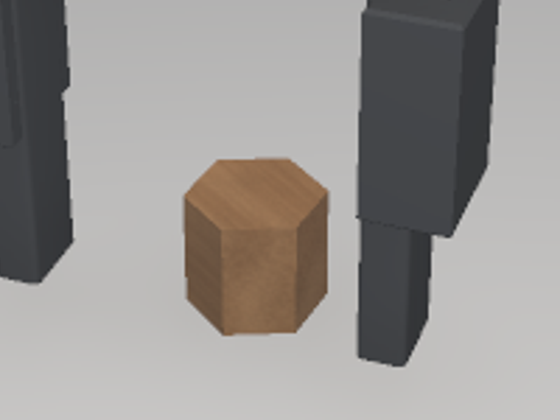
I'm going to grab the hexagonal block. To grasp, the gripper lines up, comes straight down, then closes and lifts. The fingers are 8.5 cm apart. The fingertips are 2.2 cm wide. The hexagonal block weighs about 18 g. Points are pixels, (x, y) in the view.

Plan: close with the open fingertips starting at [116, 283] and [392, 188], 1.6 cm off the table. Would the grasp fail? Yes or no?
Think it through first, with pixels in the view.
Way in: clear.
The fingers overlap it by 1.8 cm from their tips.
Width at the pads: 3.1 cm
Once gripped, the pads press on it head-on.
Weight: about 18 g
Center of mass: [256, 245], 0.6 cm horizontally from the middle of where it's gripped
The pads can hold that.
Answer: No
